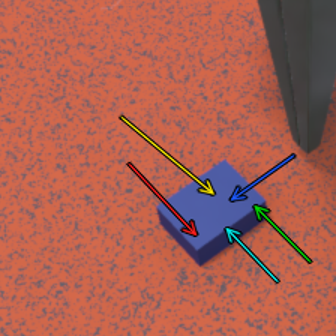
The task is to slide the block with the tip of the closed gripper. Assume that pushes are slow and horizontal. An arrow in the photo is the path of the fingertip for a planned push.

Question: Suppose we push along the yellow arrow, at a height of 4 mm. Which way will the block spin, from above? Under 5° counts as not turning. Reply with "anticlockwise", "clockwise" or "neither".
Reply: clockwise
